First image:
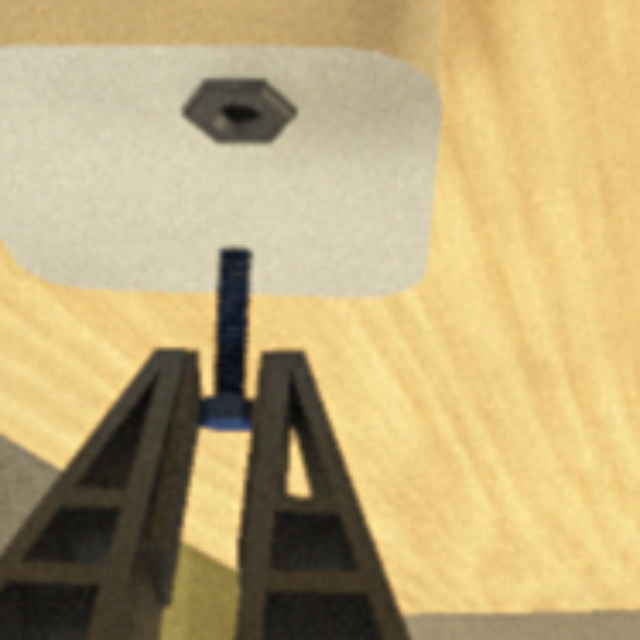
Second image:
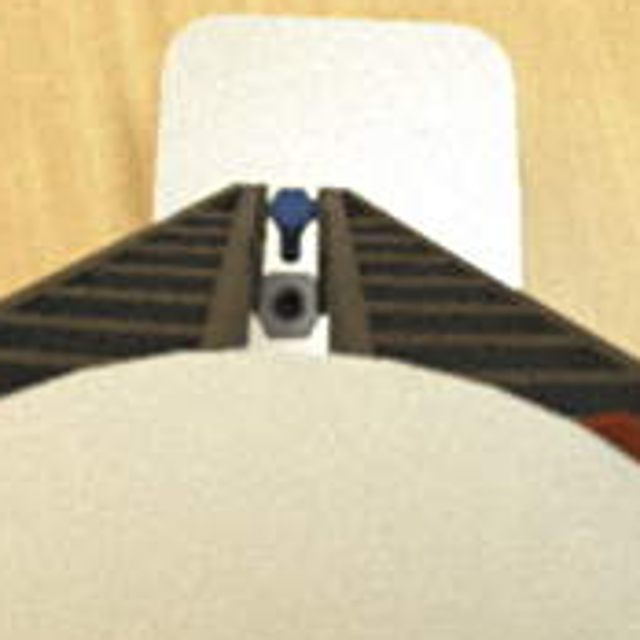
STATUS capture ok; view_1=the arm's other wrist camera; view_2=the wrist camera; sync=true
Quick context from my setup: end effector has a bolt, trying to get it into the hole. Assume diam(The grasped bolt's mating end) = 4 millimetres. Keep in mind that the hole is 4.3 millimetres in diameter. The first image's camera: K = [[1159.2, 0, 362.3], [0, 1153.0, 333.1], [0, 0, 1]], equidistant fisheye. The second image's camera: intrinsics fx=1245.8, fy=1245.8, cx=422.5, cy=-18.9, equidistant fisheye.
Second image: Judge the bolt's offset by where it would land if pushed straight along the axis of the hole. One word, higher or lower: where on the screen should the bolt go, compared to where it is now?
lower

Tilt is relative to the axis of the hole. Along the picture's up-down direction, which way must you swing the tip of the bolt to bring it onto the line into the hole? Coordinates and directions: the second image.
Upward

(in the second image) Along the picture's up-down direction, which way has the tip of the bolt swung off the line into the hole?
Downward
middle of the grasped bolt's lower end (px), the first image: (235, 251)
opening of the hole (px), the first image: (238, 119)
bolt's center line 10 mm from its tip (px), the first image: (231, 339)
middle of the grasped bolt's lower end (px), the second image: (290, 254)
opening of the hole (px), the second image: (289, 303)
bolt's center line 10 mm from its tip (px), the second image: (291, 230)
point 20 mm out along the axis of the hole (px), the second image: (294, 282)
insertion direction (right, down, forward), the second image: [-0.14, 0.41, 0.90]
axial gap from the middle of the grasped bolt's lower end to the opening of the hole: 13.8 mm
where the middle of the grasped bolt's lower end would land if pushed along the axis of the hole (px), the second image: (287, 270)
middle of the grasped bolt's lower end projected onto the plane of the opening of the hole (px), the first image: (246, 145)
